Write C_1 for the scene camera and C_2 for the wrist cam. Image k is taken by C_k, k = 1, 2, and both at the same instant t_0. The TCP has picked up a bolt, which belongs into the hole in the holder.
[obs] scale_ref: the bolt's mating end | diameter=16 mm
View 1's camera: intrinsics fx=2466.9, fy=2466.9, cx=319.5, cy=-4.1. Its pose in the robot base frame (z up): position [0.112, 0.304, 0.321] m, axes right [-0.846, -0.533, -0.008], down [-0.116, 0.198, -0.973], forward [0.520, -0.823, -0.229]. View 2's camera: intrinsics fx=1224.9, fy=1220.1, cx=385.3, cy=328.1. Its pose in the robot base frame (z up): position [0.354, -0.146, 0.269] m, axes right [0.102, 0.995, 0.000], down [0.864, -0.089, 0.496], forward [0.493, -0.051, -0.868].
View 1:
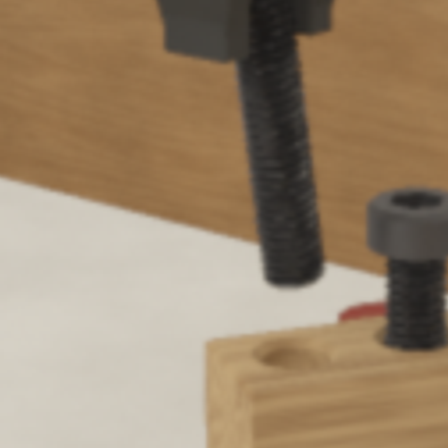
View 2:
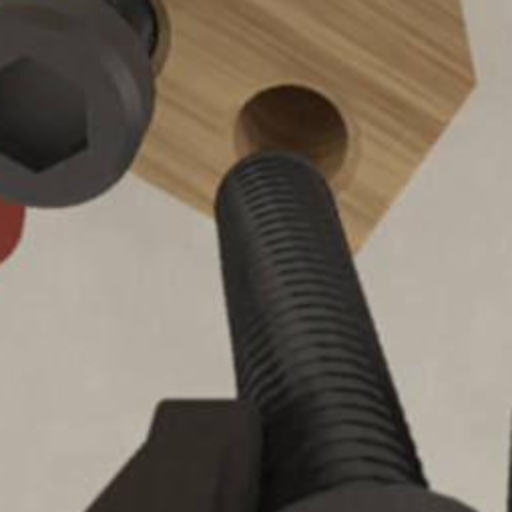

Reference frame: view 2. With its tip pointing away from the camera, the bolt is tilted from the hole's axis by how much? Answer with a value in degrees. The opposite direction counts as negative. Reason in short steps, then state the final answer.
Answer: Tip at [273, 202]
50 mm back along its center line: [318, 405]
If it were straight, that would be at [232, 411]
The difference has a component of 16.7 px closer to the camera
At about 8.54 px/mm, that's 16.7 / 8.54 = 2.0 mm
Its tail end leans asin(2.0 / 50) = 2° that way, so its tip points farther from the camera
=> 2

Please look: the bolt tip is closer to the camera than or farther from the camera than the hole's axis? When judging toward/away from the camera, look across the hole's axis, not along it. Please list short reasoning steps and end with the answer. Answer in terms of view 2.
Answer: View 2: tip at [273, 202], hole at [289, 145]
View 1: tip at [294, 275], hole at [295, 352]
Let g be the gap along the axis, d the offset away from view 2's camera, and s the offset to the right in view 2
s ≈ -0.7 mm
In view 2 it looks 7.9 mm out along the axis: 0.37 g + 0.93 d + 0.01 s = 7.9
In view 1 it looks 18.4 mm out along the axis: 0.93 g + 0.29 d - 0.23 s = 18.4
Solving: g = 19.4 mm, d = 0.8 mm
=> Farther

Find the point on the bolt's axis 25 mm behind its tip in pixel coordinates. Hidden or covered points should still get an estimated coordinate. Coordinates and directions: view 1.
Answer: [282, 182]

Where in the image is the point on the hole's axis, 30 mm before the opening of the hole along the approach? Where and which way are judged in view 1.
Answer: [293, 234]

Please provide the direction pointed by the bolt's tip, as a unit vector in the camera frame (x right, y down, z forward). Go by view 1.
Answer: [0.11, 0.93, 0.36]

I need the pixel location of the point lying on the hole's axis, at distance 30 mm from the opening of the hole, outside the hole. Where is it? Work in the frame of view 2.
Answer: [273, 232]

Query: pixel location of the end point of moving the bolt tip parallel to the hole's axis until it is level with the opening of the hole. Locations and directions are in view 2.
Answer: [283, 149]

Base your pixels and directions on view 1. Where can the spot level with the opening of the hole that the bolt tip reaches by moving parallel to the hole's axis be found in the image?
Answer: [295, 351]
